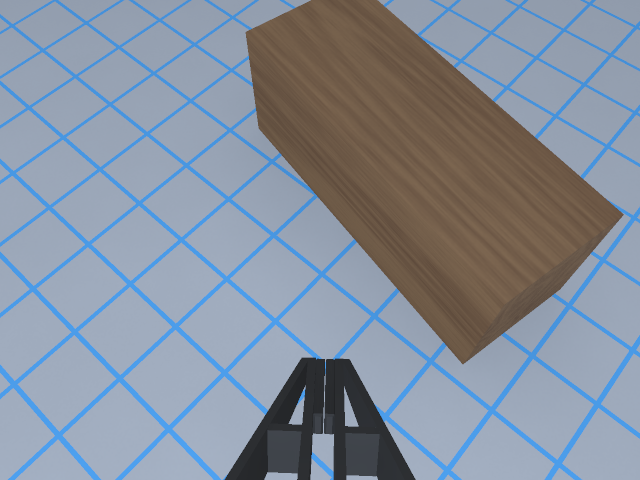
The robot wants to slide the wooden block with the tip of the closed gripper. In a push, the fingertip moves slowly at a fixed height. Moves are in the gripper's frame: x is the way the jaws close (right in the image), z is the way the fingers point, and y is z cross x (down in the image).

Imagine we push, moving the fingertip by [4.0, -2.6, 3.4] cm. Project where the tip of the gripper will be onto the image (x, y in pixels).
[467, 228]

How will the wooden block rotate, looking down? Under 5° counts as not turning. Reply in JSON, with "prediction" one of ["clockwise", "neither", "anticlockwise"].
{"prediction": "anticlockwise"}

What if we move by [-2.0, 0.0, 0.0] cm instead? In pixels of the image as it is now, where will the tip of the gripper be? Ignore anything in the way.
[248, 364]

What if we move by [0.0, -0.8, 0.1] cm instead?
[326, 338]
